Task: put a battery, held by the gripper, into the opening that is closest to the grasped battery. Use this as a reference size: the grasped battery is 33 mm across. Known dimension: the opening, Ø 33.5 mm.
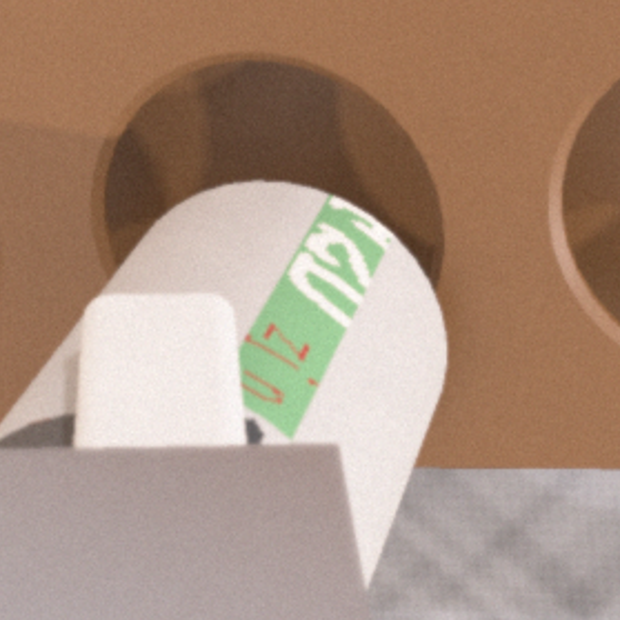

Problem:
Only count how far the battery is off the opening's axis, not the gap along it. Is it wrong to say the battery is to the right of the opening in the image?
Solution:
No
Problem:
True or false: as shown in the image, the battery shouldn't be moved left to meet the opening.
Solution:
False
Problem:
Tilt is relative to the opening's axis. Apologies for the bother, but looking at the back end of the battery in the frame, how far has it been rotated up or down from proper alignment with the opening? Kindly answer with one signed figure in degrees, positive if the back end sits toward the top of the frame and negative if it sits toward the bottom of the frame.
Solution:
-2°
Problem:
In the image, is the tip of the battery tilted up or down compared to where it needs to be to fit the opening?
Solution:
up
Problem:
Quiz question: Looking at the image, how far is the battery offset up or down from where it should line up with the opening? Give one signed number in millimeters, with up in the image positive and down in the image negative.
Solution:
-10 mm
